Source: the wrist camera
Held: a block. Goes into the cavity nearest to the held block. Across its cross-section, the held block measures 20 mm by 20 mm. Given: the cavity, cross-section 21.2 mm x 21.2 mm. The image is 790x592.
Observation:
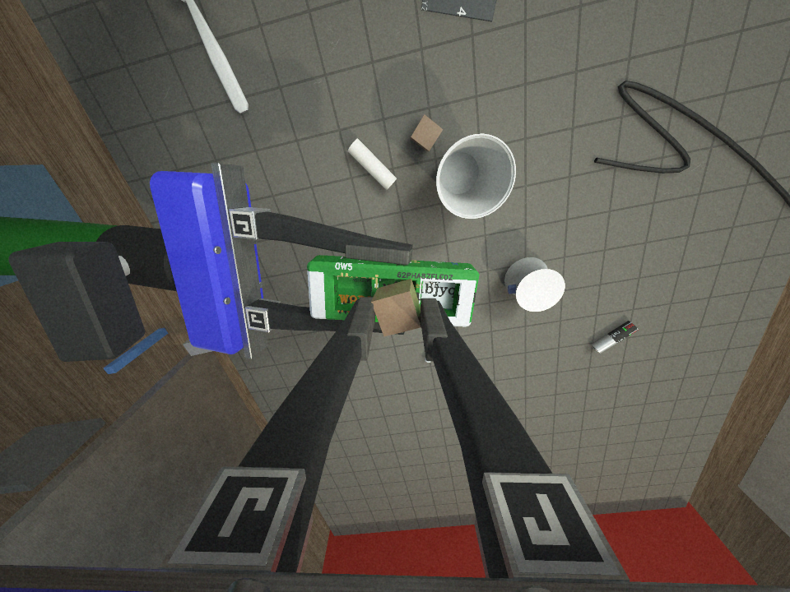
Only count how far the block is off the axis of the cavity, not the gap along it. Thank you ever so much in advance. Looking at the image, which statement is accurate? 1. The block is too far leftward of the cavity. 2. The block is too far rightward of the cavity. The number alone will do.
2
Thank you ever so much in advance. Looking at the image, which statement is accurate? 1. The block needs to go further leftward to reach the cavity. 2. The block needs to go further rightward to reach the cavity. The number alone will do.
1
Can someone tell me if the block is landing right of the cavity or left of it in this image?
It's landing right of it.
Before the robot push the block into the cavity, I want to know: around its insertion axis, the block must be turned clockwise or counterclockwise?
Clockwise
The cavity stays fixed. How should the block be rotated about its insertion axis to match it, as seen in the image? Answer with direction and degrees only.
clockwise 21 degrees
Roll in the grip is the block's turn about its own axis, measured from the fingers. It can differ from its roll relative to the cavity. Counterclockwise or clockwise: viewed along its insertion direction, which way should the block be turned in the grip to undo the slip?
It should be turned clockwise in the grip.
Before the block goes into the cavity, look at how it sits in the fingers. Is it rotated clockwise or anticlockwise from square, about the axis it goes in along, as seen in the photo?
It's rotated anticlockwise from square.
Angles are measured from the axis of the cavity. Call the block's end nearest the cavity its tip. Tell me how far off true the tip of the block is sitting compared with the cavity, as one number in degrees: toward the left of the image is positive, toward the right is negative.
-4°
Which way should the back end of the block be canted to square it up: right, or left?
It should be canted right.
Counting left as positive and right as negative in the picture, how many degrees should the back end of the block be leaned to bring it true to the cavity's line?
-4°
